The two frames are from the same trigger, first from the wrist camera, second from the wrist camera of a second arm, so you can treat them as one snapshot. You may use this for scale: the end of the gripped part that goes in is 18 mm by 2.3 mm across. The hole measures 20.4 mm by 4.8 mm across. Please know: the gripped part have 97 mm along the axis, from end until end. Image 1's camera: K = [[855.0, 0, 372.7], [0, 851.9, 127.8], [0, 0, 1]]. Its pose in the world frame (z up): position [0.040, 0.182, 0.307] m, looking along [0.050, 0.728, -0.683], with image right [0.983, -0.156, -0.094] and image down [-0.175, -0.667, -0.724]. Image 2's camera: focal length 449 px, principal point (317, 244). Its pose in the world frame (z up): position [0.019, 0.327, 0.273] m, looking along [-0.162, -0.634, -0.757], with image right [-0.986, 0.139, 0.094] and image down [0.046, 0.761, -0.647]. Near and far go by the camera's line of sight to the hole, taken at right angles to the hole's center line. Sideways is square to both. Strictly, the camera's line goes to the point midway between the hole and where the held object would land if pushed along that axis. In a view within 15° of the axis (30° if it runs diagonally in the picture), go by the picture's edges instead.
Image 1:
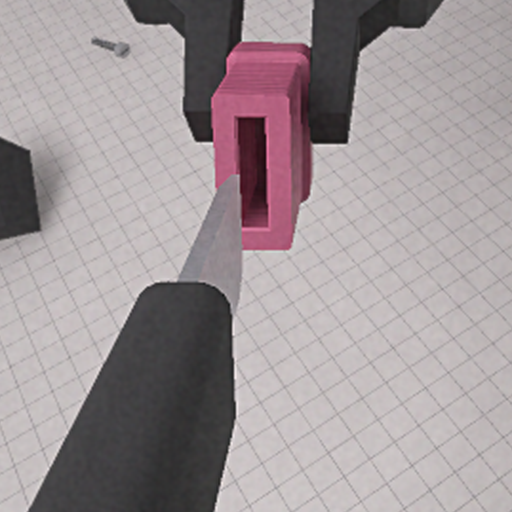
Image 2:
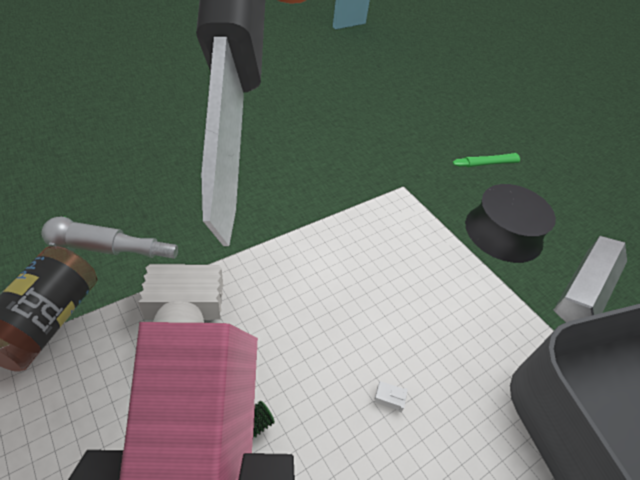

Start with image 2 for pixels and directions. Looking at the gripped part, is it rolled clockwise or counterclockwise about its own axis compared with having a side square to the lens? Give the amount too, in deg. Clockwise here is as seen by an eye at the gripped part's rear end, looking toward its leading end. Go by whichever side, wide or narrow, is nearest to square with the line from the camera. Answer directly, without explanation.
15° clockwise

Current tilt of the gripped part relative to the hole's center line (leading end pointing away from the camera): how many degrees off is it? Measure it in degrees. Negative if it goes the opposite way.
0

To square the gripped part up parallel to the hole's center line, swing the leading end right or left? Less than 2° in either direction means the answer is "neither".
neither
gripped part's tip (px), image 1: (237, 221)
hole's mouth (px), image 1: (252, 174)
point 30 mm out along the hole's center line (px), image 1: (223, 255)
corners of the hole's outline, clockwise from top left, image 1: (236, 118), (265, 118), (268, 229), (241, 228)
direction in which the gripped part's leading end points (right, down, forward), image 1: [0.00, -0.32, 0.95]
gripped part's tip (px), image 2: (217, 234)
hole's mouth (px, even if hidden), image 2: (208, 331)
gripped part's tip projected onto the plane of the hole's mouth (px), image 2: (209, 331)
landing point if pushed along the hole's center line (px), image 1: (253, 178)

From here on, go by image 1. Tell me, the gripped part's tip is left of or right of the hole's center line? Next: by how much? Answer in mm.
0.2 mm right

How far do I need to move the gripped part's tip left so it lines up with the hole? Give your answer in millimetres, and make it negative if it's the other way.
+0.2

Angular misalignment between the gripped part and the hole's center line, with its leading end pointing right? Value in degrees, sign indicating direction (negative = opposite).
0
